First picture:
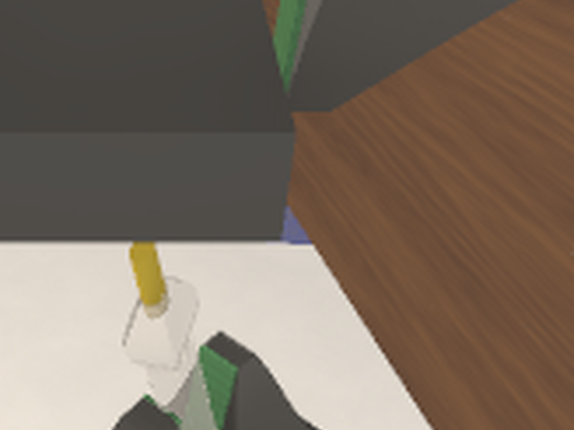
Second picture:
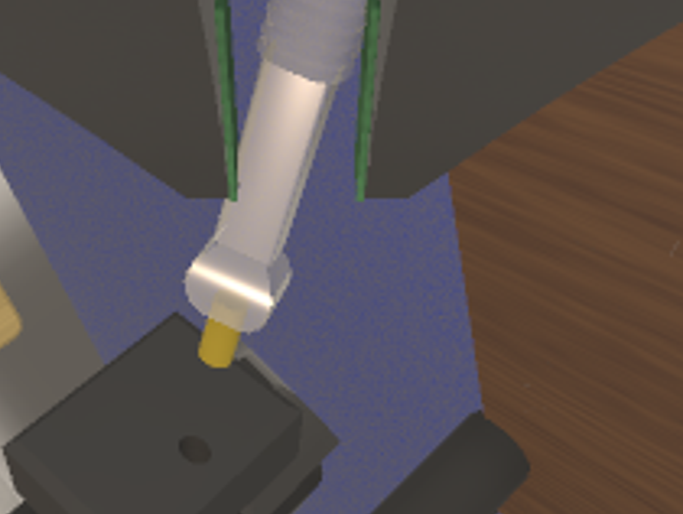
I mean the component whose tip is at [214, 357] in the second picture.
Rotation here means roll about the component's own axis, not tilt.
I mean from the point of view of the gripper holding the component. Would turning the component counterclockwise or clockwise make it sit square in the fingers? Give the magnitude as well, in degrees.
20° counterclockwise
